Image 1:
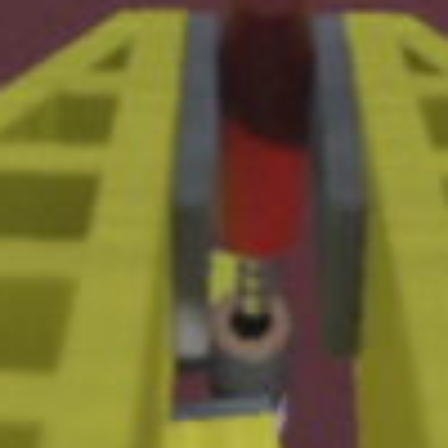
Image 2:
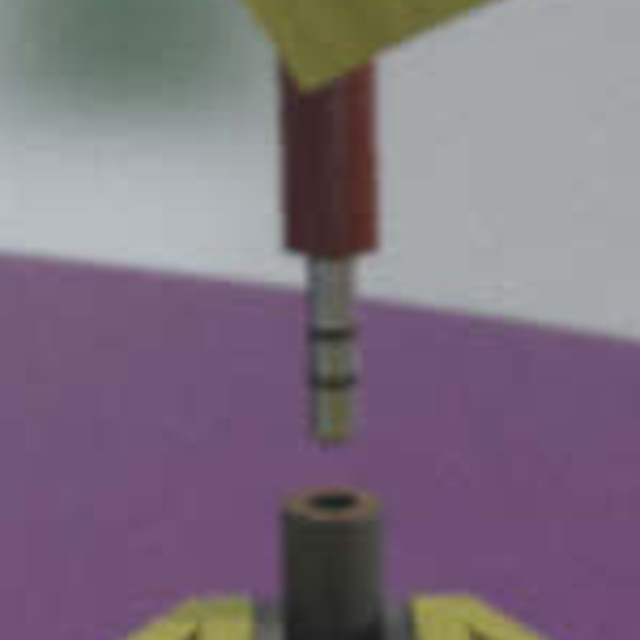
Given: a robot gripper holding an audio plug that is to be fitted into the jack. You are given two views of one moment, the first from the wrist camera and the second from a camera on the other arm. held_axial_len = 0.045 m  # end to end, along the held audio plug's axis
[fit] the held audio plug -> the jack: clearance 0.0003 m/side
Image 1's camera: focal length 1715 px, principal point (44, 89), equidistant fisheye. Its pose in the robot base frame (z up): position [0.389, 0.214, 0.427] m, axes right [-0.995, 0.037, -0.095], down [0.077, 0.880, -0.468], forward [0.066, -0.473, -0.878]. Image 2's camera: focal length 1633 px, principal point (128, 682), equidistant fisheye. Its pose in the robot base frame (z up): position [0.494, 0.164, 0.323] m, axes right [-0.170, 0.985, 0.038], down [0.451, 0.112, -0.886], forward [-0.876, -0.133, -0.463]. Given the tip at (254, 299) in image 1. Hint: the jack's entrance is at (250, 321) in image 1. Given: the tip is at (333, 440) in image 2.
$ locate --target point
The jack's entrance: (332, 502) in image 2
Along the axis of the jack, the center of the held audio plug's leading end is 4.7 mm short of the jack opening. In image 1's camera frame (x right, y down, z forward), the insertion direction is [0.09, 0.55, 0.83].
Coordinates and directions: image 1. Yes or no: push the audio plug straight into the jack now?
Yes. It's lined up and straight, so guide it straight in.
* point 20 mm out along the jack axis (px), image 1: (254, 213)
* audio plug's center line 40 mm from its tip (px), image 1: (266, 36)
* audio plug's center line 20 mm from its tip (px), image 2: (328, 164)
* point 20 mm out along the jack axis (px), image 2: (328, 231)
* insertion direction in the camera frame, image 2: [0.05, 0.90, 0.44]
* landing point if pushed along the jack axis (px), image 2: (334, 501)
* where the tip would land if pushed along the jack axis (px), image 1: (253, 322)
